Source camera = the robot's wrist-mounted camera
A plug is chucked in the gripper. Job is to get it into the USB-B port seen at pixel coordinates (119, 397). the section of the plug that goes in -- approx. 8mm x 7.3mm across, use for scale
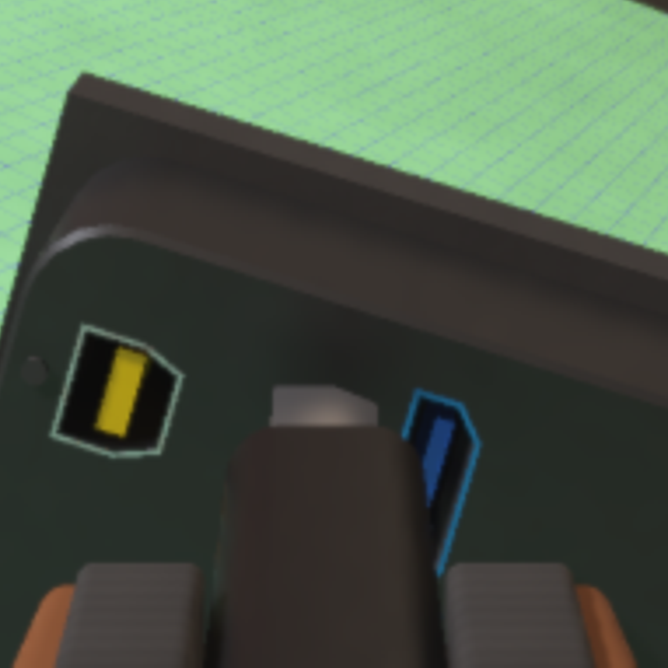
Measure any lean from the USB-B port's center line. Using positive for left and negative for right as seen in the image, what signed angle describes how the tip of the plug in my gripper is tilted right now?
4°
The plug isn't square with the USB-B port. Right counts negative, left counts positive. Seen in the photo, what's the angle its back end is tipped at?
-4°
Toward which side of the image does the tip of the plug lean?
Left
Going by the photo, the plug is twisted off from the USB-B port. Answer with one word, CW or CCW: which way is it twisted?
CCW
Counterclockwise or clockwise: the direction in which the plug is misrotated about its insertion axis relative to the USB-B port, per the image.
counterclockwise
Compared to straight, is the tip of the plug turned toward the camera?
No
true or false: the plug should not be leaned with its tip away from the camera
true
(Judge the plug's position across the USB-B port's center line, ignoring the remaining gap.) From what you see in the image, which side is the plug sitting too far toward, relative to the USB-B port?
The right
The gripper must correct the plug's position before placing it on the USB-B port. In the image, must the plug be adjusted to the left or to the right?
To the left
